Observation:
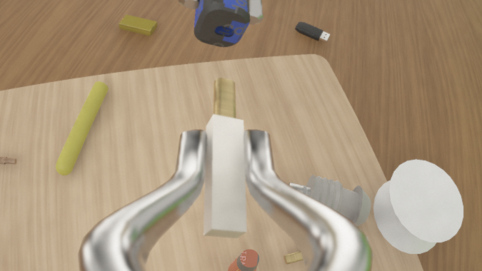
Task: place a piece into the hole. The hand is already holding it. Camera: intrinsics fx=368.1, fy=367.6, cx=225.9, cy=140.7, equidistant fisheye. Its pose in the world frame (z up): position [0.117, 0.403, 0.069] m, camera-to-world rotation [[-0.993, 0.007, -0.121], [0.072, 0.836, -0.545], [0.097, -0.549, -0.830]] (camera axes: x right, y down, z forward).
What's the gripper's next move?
It's lined up and straight, so slide it straight in.
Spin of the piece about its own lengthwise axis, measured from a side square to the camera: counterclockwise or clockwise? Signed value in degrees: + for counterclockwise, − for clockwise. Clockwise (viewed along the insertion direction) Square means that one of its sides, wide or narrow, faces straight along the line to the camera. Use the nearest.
-20
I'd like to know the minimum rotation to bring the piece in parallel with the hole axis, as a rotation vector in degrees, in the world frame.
[0, 0, 0]
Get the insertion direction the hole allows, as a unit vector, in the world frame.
[-0.06, -1.00, 0.07]
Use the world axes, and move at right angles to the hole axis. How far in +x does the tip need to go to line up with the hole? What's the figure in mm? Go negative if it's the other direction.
0.0
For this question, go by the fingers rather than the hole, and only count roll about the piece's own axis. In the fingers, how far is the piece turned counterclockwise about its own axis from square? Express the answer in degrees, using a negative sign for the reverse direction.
-20
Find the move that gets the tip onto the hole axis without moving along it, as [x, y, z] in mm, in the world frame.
[0.0, 0.0, 0.1]
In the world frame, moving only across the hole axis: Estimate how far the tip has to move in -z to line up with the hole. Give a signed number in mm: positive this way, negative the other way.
-0.1
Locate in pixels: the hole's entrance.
[224, 31]
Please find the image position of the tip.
[224, 82]
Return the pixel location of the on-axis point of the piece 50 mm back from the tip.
[224, 232]
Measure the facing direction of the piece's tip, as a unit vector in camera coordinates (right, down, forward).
[0.00, -0.87, 0.49]
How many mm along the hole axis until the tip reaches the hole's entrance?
24.5 mm
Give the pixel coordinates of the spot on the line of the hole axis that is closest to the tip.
[224, 82]
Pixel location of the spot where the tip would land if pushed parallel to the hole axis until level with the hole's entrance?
[224, 31]
